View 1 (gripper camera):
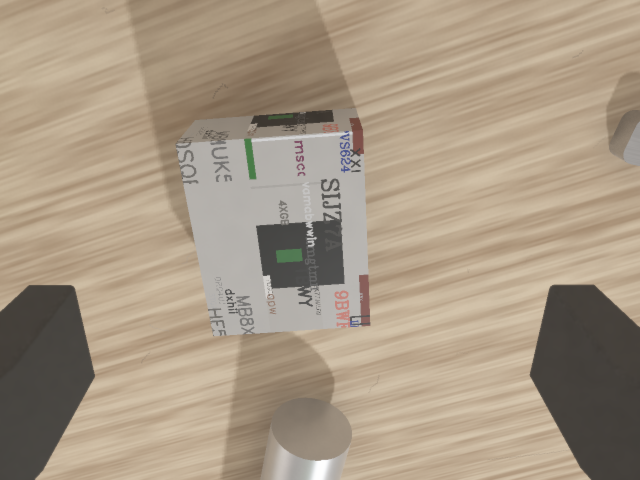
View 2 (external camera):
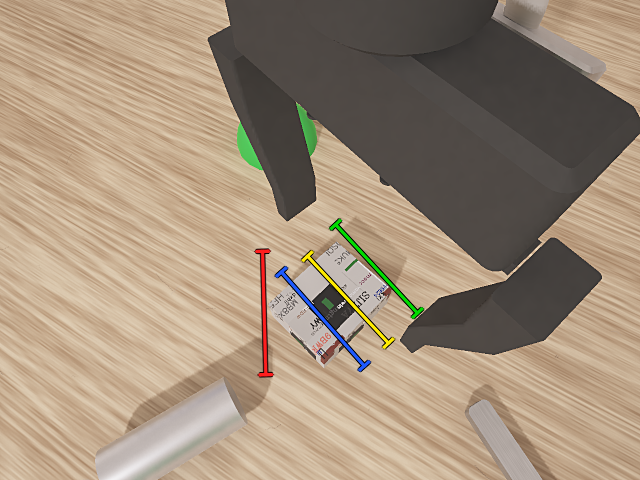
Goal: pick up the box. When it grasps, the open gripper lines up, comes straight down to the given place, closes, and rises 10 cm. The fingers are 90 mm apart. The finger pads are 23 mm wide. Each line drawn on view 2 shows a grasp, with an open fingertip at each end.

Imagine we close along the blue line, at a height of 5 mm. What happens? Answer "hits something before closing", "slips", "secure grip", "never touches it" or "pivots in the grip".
secure grip
